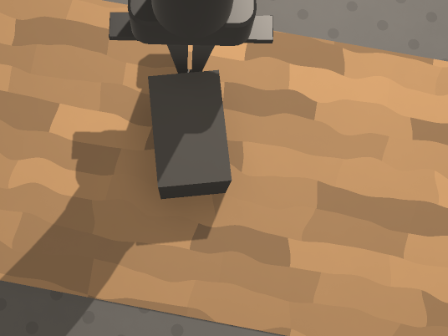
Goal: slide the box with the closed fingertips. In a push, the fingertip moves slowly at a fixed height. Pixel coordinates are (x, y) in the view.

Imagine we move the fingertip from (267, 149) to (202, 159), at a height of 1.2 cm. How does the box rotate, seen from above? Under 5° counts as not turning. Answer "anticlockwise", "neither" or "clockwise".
clockwise
